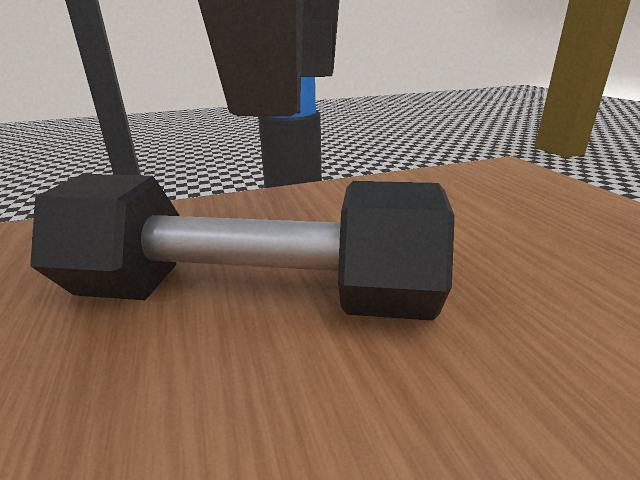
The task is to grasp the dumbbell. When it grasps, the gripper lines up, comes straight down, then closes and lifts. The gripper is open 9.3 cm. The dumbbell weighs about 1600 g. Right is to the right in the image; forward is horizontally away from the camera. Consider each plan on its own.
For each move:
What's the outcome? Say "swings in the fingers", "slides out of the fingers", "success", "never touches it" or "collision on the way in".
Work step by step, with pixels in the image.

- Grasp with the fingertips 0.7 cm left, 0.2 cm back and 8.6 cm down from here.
Open fingertips: [267, 355] and [305, 238]
Their height above the table: 1.7 cm
Way in: clear.
The fingers overlap it by 2.3 cm from their tips.
Width at the pads: 2.6 cm
Once gripped, the pads press on it about 10° from head-on.
Weight: about 1600 g
Center of mass: [245, 242], 2.6 cm horizontally from the middle of where it's gripped
That's more twist than the pads can resist.
Answer: swings in the fingers

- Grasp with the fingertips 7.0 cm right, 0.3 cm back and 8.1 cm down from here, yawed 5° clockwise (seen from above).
Open fingertips: [467, 341] and [448, 228]
Their height above the table: 2.3 cm
Way in: clear.
The fingers overlap it by 3.4 cm from their tips.
They meet a corner or a slope.
That's too steep for friction to hold.
Answer: slides out of the fingers
